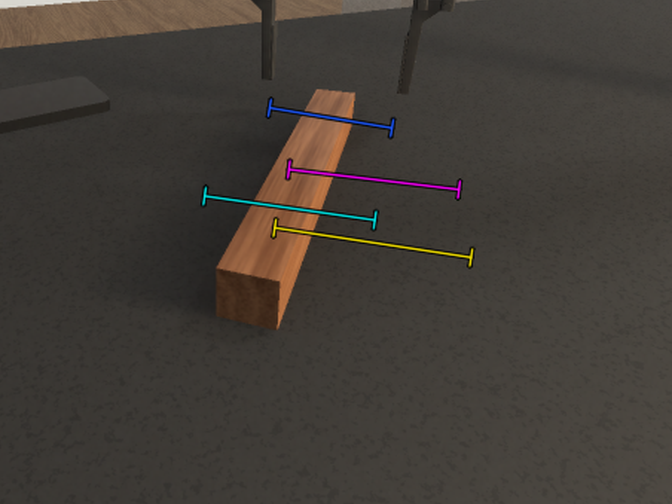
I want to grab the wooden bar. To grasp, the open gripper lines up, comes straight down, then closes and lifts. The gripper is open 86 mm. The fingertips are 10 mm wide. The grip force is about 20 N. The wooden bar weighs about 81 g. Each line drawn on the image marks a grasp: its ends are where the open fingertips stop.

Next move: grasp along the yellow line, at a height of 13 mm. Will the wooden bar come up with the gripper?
No.
